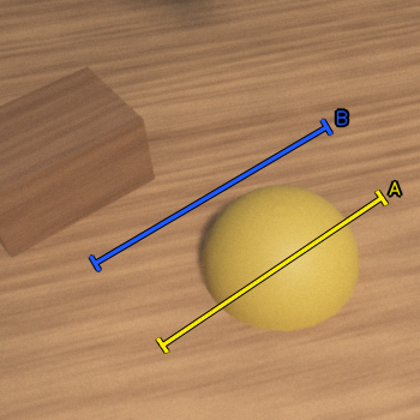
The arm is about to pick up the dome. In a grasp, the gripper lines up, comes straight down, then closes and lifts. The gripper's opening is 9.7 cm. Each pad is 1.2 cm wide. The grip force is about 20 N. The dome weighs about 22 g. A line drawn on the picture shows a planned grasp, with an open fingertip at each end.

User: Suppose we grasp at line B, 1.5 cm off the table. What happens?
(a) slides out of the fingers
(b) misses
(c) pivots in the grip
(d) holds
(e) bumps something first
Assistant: b
